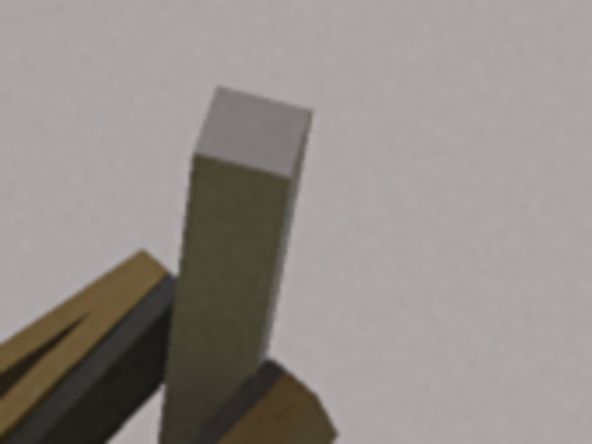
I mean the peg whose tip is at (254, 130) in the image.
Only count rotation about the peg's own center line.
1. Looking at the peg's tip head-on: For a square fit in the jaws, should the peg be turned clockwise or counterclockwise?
Clockwise
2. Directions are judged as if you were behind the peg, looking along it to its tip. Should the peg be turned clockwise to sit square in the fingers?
No
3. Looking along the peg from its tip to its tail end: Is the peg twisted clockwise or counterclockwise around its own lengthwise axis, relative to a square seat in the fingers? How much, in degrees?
Counterclockwise, 31.6 degrees
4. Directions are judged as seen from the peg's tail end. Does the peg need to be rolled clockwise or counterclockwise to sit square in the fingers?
Counterclockwise
